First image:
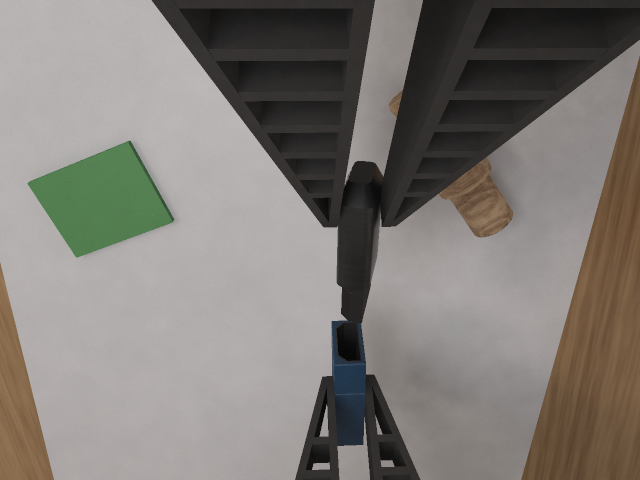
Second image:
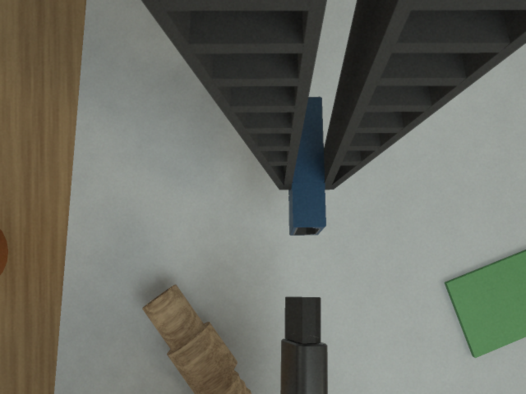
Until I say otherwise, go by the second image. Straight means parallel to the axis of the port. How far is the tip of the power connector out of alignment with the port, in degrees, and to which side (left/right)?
2 degrees, right
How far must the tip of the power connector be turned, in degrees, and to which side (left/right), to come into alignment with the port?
2 degrees, left
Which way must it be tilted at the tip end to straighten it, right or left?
left
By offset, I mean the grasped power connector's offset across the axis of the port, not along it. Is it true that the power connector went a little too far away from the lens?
No
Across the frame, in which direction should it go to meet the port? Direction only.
right
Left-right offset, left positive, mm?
2 mm
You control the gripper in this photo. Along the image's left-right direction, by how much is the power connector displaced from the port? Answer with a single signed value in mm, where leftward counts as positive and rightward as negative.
+2 mm
